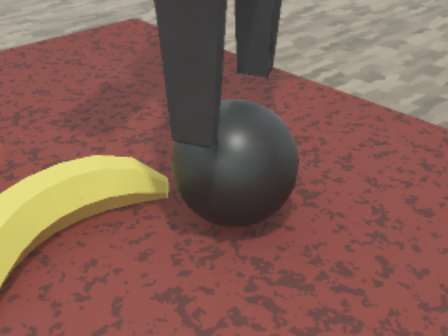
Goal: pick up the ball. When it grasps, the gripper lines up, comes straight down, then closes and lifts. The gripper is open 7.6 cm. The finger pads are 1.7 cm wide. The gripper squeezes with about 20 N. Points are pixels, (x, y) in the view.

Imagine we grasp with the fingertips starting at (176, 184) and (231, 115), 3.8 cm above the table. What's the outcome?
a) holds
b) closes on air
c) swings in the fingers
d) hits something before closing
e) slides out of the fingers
a
